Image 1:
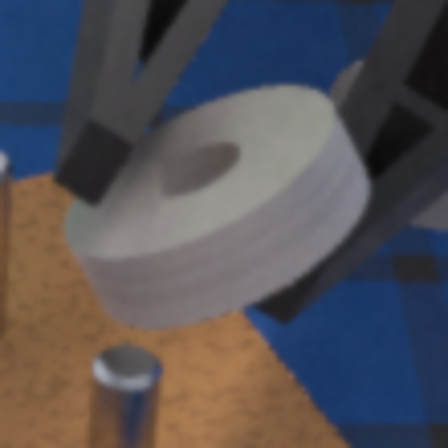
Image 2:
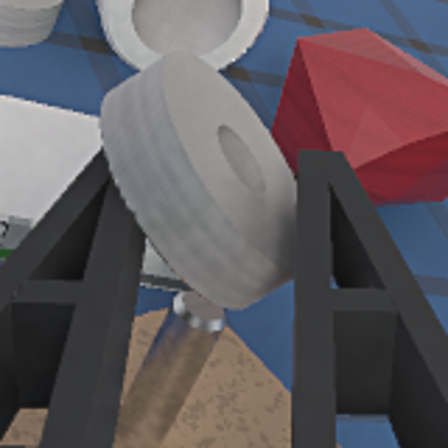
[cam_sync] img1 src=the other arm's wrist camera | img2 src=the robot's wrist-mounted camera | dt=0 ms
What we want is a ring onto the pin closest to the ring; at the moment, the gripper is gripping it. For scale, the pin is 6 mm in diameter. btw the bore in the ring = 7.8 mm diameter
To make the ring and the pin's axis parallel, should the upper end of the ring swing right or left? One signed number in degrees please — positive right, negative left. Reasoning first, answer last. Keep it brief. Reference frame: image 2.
Leading end at (180, 198)
10 mm back along its center line: (264, 146)
If it were straight, that would be at (220, 115)
The difference has a component of 53.0 px right
At about 10.64 px/mm, that's 53.0 / 10.64 = 5.0 mm
Its upper end leans asin(5.0 / 10) = 30° that way, so its leading end points left
=> -30
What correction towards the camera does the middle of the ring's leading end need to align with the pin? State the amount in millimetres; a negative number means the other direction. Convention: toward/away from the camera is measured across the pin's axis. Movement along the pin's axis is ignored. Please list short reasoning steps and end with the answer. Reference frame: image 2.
Image 2: leading end at (180, 198), pin at (202, 305)
Image 1: leading end at (235, 241), pin at (128, 361)
Let g be the gap along the axis, d the offset away from image 2's camera, and s the offset to the right in image 2
s ≈ -6.8 mm
In image 2 it looks 8.2 mm out along the axis: 0.82 g + 0.57 d + 0.02 s = 8.2
In image 1 it looks 10.6 mm out along the axis: 0.78 g - 0.56 d + 0.29 s = 10.6
Solving: g = 13.1 mm, d = -4.2 mm
=> -4.2
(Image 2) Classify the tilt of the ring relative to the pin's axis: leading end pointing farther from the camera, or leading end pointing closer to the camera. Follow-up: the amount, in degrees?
closer, 7°
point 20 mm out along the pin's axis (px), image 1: (143, 171)
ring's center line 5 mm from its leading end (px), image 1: (210, 192)
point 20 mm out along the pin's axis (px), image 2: (281, 153)
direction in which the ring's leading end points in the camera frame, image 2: [-0.83, 0.51, 0.21]
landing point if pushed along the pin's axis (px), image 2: (131, 299)
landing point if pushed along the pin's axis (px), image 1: (222, 362)
